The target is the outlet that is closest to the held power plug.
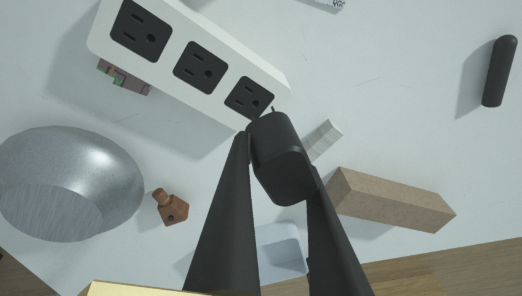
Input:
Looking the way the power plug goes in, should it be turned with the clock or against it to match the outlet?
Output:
Against it
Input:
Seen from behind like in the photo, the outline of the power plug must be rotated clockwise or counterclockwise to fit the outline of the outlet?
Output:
counterclockwise
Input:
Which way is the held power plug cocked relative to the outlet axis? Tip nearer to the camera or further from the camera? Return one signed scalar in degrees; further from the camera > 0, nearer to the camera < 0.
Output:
-4
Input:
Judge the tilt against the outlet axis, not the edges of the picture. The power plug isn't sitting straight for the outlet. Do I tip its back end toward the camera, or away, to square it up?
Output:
Toward
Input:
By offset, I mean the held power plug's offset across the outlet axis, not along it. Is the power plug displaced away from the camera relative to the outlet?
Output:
No
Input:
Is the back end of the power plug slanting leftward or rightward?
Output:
It slants rightward.
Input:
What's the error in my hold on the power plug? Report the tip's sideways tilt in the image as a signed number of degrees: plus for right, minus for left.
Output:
-4°
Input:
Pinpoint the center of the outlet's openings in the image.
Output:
(249, 99)
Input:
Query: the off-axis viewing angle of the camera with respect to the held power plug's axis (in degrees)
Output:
36°
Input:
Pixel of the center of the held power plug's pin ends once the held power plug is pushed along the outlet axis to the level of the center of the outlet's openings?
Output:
(258, 87)
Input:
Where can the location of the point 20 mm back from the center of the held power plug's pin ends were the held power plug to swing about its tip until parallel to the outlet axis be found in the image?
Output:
(271, 141)
